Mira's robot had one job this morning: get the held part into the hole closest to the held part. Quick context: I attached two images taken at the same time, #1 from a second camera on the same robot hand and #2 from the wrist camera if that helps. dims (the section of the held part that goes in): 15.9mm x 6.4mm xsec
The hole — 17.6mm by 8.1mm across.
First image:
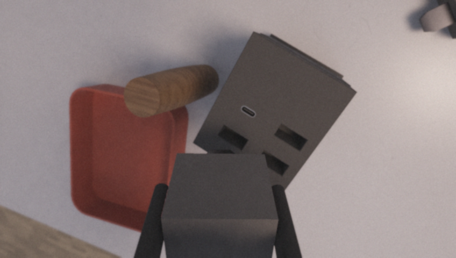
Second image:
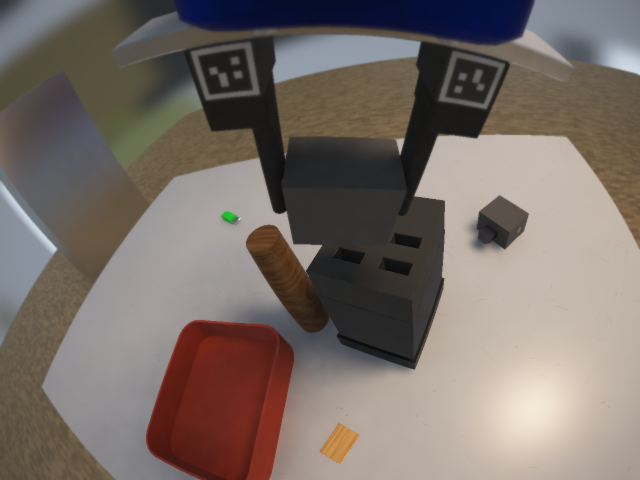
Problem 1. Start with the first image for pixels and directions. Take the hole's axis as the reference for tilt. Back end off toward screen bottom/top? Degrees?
Toward screen bottom, 15°
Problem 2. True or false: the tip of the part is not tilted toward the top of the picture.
False
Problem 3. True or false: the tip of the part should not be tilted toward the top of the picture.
True
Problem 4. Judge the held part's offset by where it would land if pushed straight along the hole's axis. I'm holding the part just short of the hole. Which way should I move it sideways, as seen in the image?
Right.
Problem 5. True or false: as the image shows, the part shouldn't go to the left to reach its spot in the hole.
True
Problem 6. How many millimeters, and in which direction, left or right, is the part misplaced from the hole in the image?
2 mm, left
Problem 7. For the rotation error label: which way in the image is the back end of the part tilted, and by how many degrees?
Right, 15°
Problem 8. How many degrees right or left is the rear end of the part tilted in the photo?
15° right.
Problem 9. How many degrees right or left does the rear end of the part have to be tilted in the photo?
15° left.
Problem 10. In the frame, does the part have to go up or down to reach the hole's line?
It has to go up in the frame.
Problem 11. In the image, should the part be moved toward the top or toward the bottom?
Top
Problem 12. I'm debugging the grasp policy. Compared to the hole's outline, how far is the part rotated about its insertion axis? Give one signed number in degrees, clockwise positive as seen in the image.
-26°
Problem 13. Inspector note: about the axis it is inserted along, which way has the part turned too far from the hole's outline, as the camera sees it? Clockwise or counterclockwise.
counterclockwise
